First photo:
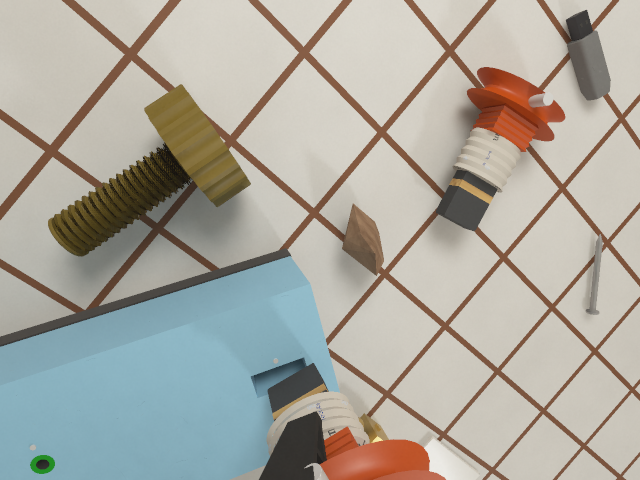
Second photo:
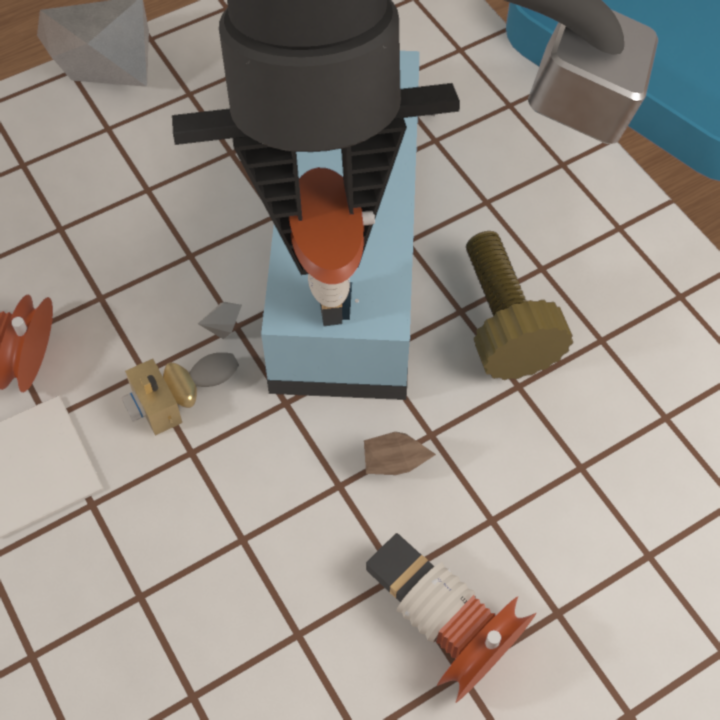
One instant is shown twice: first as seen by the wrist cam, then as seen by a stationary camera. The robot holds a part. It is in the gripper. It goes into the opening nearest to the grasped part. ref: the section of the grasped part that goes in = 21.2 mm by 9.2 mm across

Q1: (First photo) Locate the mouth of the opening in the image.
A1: [281, 377]

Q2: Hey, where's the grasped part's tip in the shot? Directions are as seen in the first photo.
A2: [295, 383]

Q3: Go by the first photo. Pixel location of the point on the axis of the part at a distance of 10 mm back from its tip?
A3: [300, 397]

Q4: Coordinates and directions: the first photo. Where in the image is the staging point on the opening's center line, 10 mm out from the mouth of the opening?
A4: [285, 391]

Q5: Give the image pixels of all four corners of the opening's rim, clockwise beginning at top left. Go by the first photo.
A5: [250, 376], [304, 357], [310, 378], [257, 398]

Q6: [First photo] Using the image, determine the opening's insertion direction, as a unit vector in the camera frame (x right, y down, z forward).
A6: [-0.24, -0.22, 0.95]

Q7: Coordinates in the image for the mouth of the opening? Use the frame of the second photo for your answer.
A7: [340, 300]

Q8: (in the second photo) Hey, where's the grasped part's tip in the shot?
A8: [329, 307]

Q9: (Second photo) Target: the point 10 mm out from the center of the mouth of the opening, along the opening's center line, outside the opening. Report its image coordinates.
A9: [340, 288]

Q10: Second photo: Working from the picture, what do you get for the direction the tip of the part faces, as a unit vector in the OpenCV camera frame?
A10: [-0.01, 0.51, 0.86]

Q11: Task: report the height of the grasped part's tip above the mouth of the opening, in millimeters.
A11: 0.2

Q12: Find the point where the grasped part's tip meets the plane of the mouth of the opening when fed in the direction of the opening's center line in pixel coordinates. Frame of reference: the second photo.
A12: [329, 308]

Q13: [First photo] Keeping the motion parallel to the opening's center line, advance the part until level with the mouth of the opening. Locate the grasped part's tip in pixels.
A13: [295, 383]

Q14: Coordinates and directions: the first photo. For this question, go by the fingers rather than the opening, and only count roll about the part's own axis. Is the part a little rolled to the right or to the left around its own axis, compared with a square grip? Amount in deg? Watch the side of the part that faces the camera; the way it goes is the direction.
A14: 0 degrees

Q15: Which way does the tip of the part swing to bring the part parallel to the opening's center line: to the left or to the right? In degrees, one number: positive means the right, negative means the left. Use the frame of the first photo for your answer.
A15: 0

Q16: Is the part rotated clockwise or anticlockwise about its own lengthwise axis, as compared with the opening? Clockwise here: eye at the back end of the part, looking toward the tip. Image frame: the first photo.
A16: anticlockwise

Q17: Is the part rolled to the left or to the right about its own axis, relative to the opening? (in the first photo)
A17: left

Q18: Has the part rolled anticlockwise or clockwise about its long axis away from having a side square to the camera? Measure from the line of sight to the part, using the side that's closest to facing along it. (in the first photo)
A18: anticlockwise

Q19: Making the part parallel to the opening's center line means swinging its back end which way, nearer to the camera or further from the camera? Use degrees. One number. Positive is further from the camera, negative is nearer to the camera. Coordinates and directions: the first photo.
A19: 0

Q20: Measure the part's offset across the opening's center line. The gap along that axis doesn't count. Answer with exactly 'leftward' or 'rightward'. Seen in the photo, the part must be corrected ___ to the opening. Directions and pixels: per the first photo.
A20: leftward

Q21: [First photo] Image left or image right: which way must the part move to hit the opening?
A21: Image left

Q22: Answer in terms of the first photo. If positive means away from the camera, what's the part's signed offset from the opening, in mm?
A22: +4.9 mm

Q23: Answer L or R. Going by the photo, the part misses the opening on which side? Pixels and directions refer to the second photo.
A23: L

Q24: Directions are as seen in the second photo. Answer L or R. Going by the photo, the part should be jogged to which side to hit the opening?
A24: R
